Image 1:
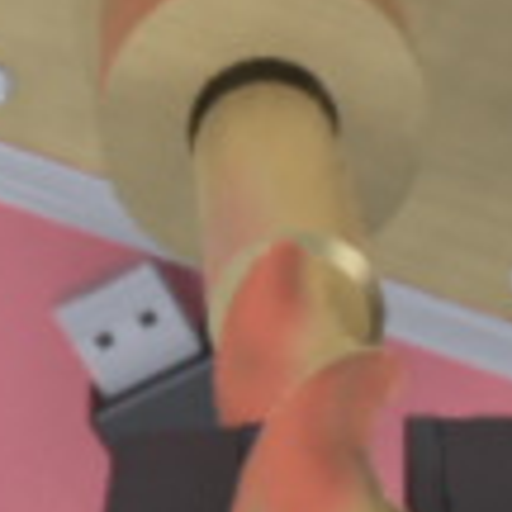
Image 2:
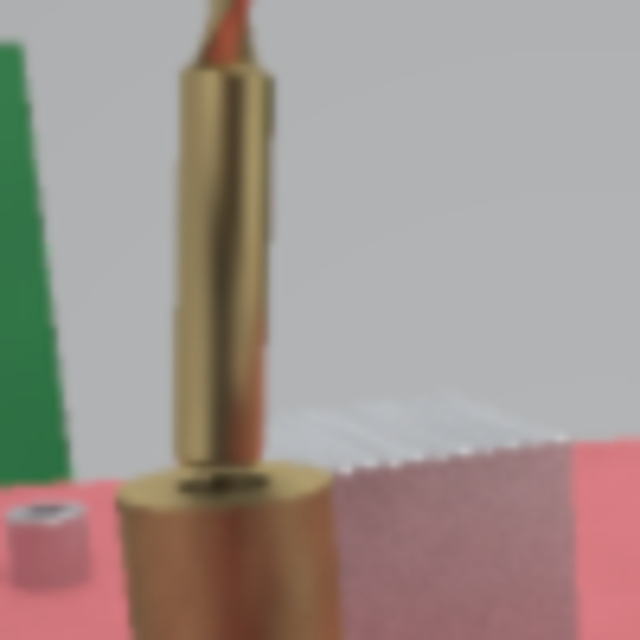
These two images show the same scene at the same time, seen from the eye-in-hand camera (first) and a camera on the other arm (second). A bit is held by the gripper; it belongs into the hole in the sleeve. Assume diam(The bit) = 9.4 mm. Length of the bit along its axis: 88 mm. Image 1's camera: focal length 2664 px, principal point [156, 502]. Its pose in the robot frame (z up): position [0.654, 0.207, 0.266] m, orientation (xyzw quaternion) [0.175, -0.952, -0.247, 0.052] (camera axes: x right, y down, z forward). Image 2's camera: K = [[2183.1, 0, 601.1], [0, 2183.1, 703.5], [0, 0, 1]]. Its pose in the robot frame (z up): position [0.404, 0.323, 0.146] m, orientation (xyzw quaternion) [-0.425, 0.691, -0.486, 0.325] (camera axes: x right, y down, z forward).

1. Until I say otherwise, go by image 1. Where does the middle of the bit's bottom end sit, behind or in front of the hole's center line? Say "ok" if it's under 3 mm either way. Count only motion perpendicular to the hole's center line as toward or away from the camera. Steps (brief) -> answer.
Image 1: leading end at [264, 149], hole at [263, 128]
Image 2: leading end at [217, 466], hole at [224, 483]
Let g be the gap along the axis, d the offset away from image 1's camera, and s the offset to the right in image 1
s ≈ -0.1 mm
In image 1 it looks 1.3 mm out along the axis: 0.37 g + 0.93 d = 1.3
In image 2 it looks 1.8 mm out along the axis: 0.98 g - 0.15 d - 0.15 s = 1.8
Solving: g = 1.9 mm, d = 0.6 mm
So: ok
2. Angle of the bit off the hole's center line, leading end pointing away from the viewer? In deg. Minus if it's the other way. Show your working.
If it were straight, the bit would be seen about 22° from end-on
It's seen about 13° from end-on
Its back end leans 22 - 13 = 9° toward the viewer, so its leading end points away from the viewer
So: 9
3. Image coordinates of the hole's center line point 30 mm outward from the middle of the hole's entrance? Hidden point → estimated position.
[287, 320]
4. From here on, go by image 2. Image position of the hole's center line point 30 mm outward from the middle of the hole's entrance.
[196, 187]
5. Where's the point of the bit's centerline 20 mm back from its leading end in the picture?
[222, 268]
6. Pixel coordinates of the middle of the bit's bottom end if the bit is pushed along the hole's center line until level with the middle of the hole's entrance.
[219, 485]
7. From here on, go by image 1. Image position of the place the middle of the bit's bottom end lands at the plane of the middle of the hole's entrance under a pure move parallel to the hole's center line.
[263, 138]
